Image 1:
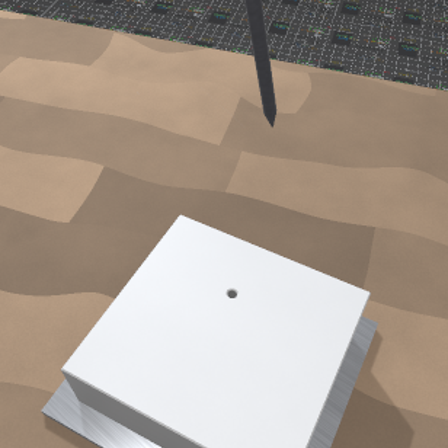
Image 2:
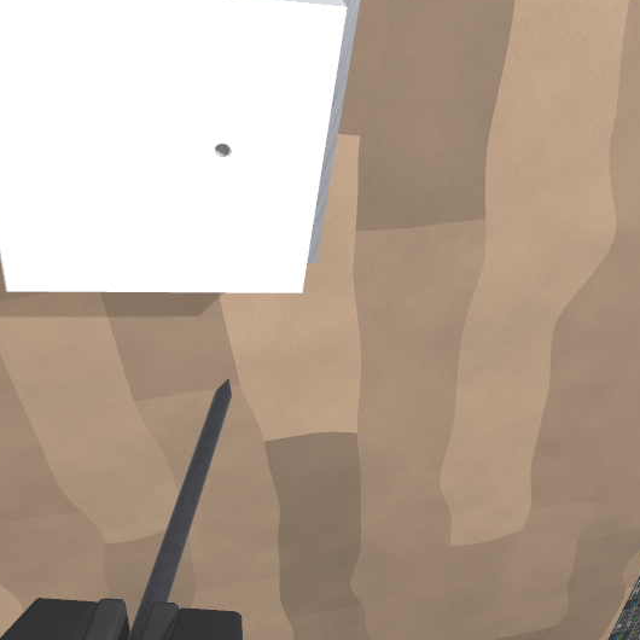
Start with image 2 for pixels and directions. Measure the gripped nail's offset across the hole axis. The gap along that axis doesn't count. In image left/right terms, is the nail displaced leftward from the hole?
Yes

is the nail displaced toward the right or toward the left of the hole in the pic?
toward the left

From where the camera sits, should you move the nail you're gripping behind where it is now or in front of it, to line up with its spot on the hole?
In front

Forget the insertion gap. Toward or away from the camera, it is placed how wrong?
Too far away from the camera

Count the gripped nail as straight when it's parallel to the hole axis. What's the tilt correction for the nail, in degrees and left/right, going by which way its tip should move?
13° left

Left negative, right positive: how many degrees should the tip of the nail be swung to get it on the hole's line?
-13°

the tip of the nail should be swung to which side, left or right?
left

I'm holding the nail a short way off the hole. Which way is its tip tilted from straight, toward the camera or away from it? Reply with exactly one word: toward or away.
away

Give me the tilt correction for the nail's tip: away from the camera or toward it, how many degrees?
Toward the camera, 12°
